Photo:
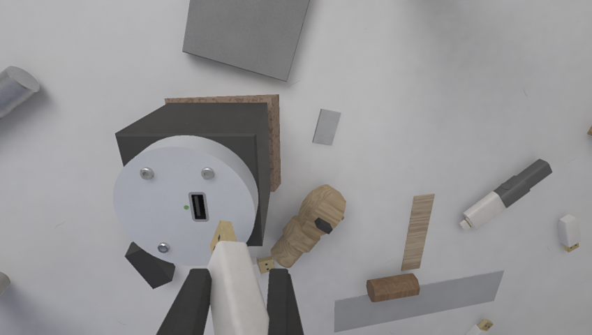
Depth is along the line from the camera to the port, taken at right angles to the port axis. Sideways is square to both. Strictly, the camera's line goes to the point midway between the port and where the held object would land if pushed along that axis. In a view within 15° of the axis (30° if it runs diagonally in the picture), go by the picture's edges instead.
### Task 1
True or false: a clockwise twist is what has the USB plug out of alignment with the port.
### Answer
True

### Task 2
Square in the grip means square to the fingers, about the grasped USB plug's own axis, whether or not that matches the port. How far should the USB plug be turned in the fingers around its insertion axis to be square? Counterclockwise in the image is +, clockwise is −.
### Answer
25°

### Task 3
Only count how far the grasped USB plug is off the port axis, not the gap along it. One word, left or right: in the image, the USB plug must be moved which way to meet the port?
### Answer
left

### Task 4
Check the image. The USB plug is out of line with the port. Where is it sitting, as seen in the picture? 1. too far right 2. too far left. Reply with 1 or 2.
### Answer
1

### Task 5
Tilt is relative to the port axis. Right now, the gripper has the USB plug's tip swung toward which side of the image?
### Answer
Left

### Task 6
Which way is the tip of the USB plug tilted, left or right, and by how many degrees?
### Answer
Left, 21 degrees

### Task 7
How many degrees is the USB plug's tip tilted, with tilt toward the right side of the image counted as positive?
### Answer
-21°

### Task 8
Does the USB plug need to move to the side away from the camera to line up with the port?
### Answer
Yes

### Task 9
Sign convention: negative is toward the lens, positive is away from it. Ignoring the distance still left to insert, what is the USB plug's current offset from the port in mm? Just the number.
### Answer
-6.0
